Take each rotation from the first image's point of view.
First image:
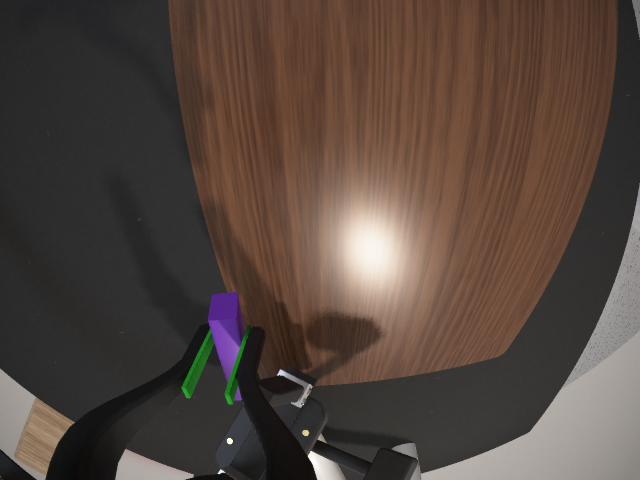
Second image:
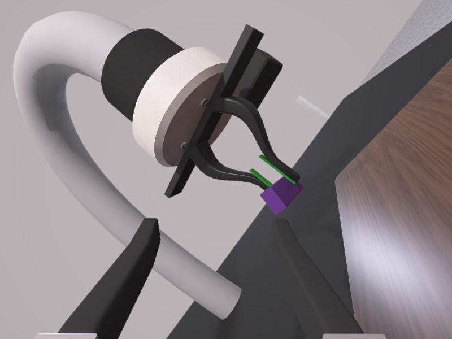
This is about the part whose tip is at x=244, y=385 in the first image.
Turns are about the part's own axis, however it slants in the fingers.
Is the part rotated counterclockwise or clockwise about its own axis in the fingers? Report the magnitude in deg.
Counterclockwise, 14°
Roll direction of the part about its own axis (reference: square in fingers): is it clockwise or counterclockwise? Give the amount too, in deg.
Counterclockwise, 14°
